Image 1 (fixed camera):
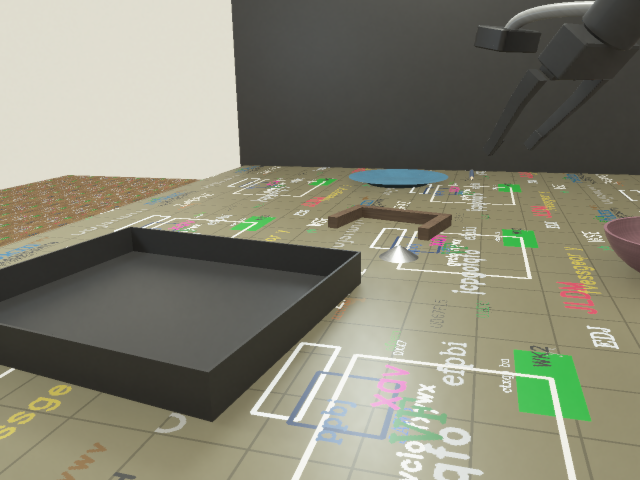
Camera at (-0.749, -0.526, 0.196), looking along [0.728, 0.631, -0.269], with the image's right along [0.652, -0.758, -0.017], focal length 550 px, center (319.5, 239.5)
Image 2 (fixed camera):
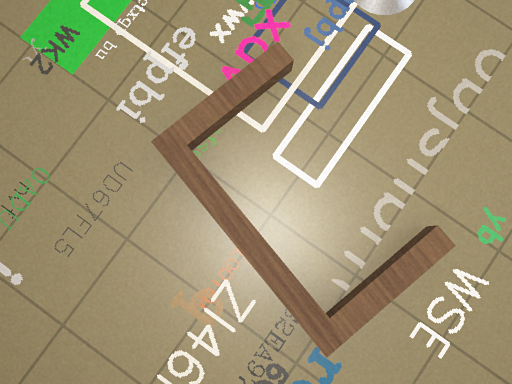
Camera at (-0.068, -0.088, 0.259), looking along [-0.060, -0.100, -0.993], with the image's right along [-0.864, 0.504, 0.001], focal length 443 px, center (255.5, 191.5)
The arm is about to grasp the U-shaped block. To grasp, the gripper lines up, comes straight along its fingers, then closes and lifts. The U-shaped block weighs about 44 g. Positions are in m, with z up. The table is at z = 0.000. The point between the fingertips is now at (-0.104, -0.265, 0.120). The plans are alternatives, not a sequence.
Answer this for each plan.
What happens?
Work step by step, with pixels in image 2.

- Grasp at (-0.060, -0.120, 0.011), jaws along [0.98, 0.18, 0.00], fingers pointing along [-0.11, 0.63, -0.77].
Open fingertips: (166, 242) and (262, 162)
Their height above the table: 0.011 m
Way in: clear.
The fingers overlap it by 0.011 m from their tips.
Width at the pads: 0.014 m
Once gripped, the pads press on it head-on.
Weight: about 44 g
Center of mass: (278, 211)
The pads can hold that.
Answer: It's held firmly, and lifts cleanly.

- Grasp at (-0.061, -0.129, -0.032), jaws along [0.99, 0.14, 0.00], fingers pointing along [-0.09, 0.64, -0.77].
Open fingertips: (173, 227) and (256, 162)
Their height above the table: -0.032 m
Way in: a finger hits the U-shaped block at (225, 83).
Answer: A finger hits the U-shaped block on the way in.
